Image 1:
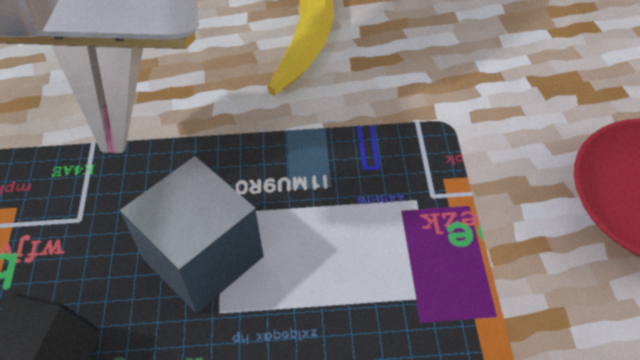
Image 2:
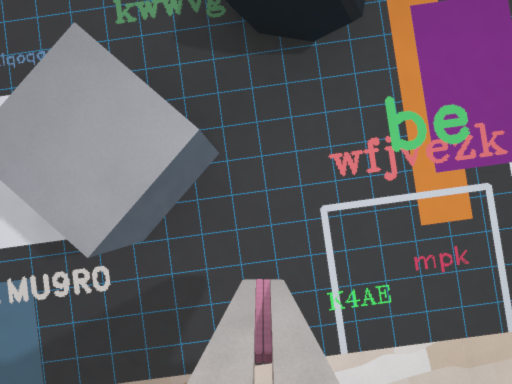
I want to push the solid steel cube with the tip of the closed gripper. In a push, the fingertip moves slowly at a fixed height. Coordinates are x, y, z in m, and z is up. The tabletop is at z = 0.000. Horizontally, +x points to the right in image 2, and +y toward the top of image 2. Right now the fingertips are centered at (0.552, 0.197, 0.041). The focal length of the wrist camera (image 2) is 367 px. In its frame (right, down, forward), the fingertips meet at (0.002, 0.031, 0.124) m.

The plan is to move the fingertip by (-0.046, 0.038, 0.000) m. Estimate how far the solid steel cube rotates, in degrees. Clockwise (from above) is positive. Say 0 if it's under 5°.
0
